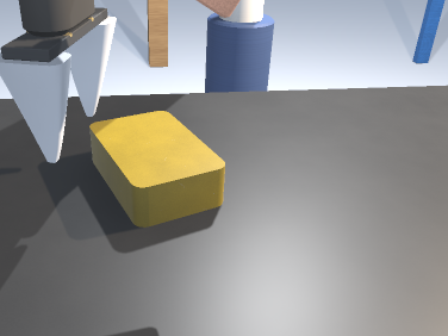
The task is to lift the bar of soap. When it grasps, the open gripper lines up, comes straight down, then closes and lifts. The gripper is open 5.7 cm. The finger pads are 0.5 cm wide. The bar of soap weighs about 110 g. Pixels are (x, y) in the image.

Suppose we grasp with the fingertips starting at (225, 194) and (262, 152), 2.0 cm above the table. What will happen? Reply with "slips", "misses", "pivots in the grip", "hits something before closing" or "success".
misses
